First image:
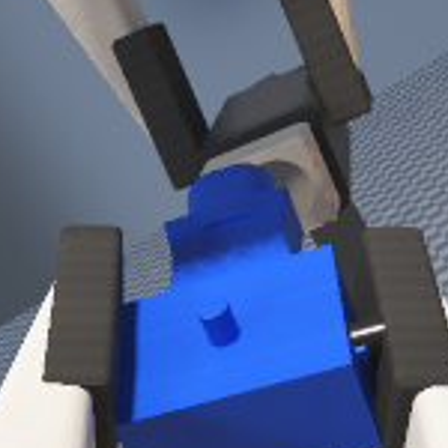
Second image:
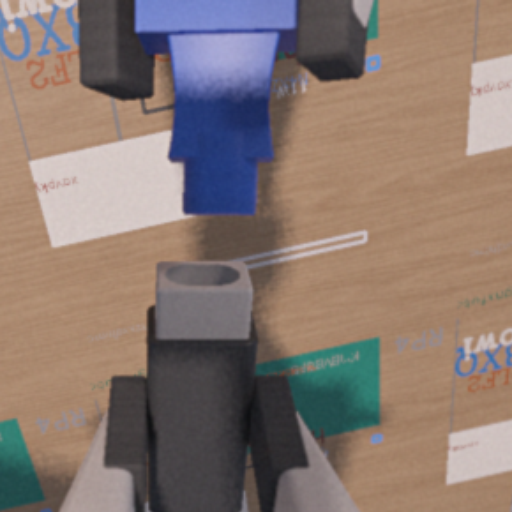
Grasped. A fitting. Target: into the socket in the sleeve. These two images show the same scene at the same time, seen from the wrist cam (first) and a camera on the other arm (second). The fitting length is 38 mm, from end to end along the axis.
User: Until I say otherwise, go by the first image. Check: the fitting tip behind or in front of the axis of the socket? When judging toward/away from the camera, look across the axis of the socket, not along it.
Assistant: in front
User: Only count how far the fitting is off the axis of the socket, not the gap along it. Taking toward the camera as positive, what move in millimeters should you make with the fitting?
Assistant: -3 mm
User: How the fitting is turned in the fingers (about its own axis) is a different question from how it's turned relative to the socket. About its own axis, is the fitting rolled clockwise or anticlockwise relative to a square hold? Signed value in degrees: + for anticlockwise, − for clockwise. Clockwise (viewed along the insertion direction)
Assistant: 21
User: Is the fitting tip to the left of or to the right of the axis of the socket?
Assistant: left
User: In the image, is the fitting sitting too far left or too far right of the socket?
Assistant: Left
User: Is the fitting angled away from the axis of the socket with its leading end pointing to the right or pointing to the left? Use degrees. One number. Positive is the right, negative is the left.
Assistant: -12
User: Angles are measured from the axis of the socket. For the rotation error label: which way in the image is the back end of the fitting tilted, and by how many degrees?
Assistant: Right, 12°
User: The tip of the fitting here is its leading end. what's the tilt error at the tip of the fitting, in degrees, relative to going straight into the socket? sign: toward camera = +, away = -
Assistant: +16°
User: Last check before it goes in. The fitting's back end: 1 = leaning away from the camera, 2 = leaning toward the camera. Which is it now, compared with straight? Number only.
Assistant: 1
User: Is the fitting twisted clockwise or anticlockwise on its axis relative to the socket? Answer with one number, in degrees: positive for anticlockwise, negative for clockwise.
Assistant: -6
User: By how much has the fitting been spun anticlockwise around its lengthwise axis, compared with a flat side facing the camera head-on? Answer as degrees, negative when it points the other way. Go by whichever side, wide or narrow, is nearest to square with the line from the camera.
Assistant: 15
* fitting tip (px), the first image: (231, 192)
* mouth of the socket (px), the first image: (267, 199)
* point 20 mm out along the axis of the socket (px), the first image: (254, 252)
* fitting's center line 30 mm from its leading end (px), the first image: (243, 377)
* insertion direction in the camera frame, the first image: [0.14, -0.36, 0.92]
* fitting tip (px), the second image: (218, 214)
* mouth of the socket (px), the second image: (202, 274)
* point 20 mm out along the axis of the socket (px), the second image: (208, 134)
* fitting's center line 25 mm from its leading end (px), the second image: (224, 9)
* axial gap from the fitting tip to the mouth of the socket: 11 mm
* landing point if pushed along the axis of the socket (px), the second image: (215, 287)
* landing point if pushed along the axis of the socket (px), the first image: (240, 168)
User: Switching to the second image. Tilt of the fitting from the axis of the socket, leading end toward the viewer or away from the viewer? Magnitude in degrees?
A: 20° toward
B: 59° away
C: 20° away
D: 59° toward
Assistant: A
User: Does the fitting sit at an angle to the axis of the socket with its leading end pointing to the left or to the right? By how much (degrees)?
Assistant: right, 1°
